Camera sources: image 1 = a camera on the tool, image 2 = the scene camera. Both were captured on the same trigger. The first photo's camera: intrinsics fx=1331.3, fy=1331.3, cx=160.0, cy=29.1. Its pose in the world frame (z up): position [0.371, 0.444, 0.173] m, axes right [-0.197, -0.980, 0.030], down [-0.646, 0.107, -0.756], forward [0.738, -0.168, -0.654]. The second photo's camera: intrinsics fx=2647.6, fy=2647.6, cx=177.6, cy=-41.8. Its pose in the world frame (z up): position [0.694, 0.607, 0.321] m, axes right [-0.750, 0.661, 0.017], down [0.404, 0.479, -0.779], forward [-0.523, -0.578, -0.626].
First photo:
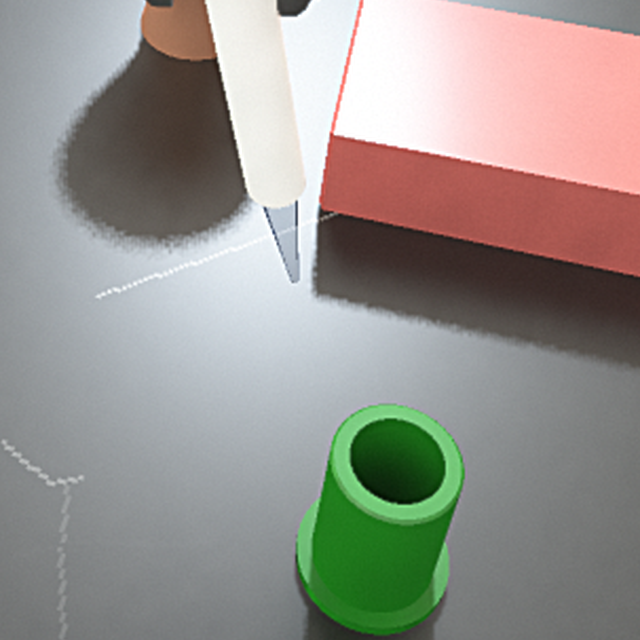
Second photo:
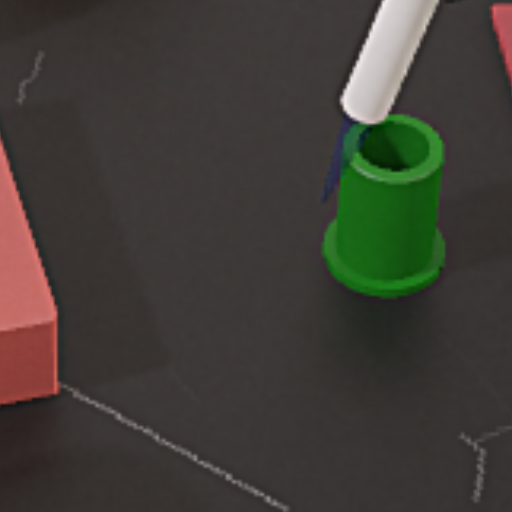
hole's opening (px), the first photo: (397, 460)
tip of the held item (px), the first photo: (294, 280)
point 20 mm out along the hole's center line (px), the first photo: (422, 365)
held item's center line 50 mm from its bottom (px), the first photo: (249, 37)
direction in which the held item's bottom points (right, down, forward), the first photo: [0.17, 0.65, 0.74]
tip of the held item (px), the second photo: (323, 200)
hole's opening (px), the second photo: (393, 146)
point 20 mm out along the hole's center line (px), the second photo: (402, 54)
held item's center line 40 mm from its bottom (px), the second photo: (398, 29)
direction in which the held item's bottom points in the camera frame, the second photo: [-0.23, 0.69, 0.69]
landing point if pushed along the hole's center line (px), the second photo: (321, 236)
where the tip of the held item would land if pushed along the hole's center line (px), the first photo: (289, 316)
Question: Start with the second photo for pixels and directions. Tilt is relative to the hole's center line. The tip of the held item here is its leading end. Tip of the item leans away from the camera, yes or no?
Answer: Yes
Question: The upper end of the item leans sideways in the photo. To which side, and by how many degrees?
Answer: Right, 13°
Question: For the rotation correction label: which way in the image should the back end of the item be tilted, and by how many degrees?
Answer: Left, 13°
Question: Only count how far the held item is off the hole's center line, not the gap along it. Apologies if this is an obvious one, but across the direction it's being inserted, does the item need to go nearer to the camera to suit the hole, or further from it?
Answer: further
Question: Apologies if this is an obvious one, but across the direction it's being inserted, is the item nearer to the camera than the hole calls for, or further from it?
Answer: nearer
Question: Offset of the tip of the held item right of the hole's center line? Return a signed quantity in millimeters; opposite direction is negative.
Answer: -10.4
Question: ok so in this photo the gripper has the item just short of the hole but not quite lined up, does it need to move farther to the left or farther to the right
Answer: farther to the right
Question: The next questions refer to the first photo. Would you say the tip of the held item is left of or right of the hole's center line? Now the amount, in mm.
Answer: left, 17.3 mm
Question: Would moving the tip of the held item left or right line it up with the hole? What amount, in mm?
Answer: right, 17.3 mm
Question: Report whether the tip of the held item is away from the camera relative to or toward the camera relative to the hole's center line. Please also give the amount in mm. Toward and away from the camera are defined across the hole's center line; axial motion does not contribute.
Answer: away, 17.7 mm
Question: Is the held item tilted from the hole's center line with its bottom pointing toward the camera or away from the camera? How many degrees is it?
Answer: away, 11 deg
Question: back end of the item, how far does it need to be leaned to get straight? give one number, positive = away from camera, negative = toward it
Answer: +11°
